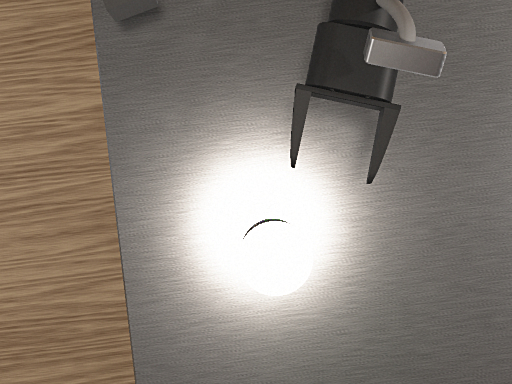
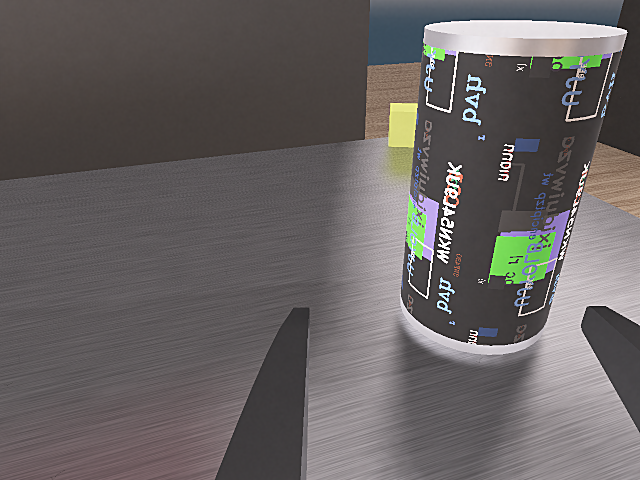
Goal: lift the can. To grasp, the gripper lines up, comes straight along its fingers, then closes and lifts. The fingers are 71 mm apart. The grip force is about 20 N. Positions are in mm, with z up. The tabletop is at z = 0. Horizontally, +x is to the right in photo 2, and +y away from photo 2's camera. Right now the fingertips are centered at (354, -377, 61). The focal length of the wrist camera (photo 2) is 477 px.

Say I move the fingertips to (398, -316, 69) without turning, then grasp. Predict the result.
It slips out as the fingers close.
